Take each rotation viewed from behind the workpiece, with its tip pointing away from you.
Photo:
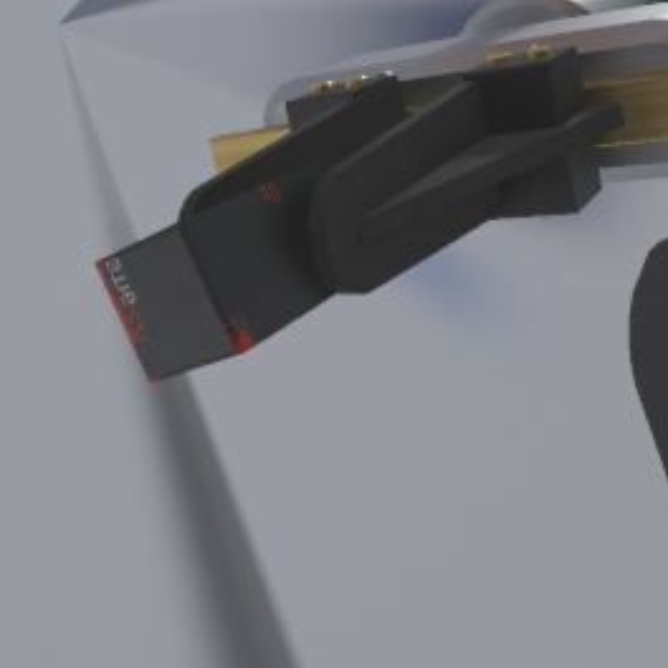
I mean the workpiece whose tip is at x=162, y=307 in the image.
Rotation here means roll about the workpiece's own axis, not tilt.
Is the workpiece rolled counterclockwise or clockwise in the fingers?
clockwise
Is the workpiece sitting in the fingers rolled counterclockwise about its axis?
no
